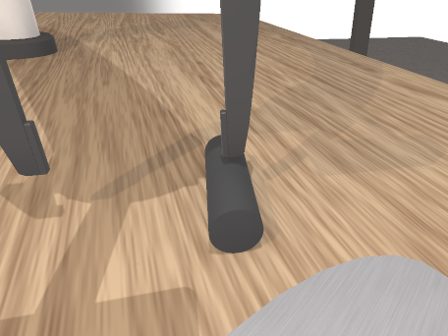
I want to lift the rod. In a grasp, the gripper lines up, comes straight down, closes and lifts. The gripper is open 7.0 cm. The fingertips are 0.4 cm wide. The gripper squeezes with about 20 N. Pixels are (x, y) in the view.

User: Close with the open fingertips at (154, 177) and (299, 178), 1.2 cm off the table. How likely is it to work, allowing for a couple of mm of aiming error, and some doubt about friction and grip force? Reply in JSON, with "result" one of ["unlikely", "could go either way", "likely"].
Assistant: {"result": "could go either way"}
